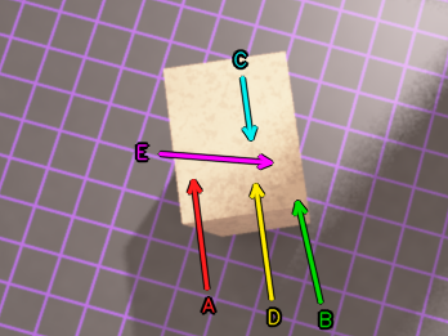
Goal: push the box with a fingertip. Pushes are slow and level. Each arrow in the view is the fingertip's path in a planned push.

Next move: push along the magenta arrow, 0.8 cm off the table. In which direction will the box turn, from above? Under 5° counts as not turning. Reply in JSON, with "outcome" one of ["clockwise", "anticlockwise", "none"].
{"outcome": "clockwise"}

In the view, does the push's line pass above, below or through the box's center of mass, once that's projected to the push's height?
Above it

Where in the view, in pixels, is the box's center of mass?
(248, 158)

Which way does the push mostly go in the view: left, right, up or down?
right

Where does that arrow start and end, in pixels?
From (160, 153) to (270, 162)
